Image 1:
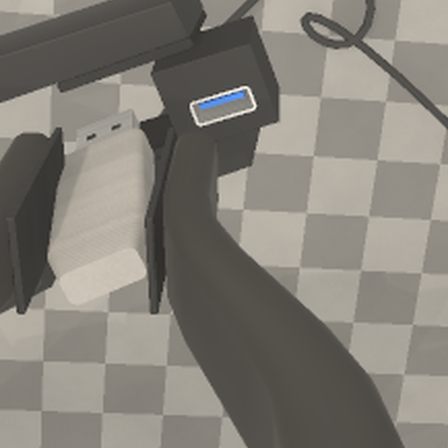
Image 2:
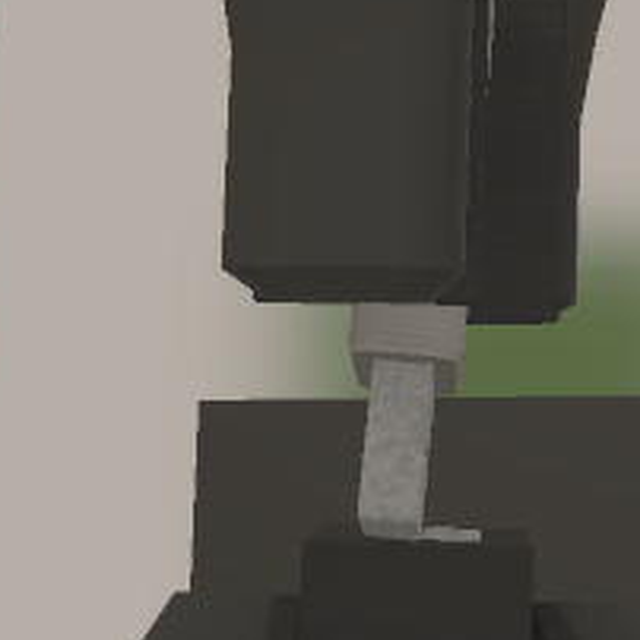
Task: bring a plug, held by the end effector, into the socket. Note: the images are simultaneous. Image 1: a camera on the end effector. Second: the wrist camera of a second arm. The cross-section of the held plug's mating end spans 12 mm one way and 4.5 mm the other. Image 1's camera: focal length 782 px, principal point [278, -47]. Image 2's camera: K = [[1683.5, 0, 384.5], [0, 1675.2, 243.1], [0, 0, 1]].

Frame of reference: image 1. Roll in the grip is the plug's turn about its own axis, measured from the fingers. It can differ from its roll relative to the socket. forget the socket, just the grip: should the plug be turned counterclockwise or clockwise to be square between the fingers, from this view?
clockwise
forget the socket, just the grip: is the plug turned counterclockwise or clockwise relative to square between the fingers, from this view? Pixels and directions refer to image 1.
counterclockwise
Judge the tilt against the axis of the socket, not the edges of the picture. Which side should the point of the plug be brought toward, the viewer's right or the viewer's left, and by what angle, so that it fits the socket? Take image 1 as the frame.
The viewer's right, 10°
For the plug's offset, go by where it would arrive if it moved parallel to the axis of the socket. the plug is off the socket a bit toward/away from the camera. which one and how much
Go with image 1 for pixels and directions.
away, 10.3 mm
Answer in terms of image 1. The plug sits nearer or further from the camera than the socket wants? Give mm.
Further, 10.3 mm.
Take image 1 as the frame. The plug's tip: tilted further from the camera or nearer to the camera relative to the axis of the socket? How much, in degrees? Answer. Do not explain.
further, 3°
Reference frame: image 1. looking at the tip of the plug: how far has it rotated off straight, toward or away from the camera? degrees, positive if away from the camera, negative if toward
+3°
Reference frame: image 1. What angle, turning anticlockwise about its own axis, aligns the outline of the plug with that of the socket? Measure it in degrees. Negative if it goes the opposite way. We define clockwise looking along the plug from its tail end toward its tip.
-1
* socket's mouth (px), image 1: [223, 106]
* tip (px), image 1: [108, 127]
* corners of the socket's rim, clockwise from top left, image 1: [191, 104], [246, 88], [254, 107], [199, 124]
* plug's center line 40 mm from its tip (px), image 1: [104, 250]
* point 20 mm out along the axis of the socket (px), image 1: [215, 157]
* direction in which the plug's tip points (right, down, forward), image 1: [-0.18, -0.29, 0.94]
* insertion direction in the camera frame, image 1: [0.00, -0.29, 0.96]
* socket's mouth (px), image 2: [446, 534]
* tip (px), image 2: [389, 530]
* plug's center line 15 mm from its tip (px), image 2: [409, 337]
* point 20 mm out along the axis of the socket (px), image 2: [453, 311]
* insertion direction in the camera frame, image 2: [-0.04, 0.99, -0.10]
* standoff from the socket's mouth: 1.9 mm
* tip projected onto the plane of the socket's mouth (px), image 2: [388, 555]
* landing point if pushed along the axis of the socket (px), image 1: [110, 122]
